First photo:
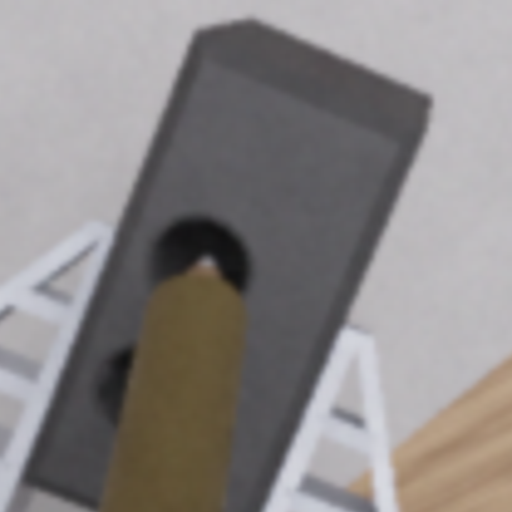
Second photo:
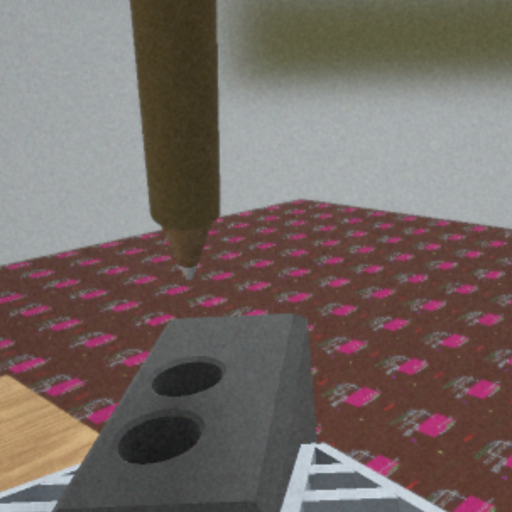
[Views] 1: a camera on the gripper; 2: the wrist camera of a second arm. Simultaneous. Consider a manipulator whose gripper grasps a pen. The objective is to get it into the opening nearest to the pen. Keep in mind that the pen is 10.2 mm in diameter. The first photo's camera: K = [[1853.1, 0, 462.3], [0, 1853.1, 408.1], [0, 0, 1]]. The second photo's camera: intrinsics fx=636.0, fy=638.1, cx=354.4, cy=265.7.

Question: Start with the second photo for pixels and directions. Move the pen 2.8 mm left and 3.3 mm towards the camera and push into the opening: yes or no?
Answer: No. Tilt the pen's tail end 4° left and 17° away from the camera, pivoting on its leading end. Then make that move, and guide it straight in.
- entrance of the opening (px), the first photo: (197, 268)
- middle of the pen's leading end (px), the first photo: (206, 262)
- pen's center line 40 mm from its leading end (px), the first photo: (169, 469)
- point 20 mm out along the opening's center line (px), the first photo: (171, 298)
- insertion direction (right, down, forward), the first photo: [0.00, -0.23, 0.97]
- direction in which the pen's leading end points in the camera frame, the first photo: [-0.04, -0.51, 0.86]
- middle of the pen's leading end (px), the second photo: (189, 278)
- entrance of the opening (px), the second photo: (187, 375)
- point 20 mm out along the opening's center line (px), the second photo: (168, 260)
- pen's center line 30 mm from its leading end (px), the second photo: (179, 99)
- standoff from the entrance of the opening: 15.4 mm
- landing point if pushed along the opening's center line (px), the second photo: (202, 362)
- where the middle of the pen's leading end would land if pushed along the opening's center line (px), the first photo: (224, 242)
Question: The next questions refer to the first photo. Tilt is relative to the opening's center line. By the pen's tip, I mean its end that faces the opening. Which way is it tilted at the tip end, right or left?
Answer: left
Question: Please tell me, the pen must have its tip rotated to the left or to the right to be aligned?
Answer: To the right.
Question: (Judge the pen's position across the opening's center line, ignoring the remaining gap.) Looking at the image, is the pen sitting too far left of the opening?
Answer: No
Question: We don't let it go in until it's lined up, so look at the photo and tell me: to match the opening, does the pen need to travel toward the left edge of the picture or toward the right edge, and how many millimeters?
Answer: Toward the left edge, 3.1 mm
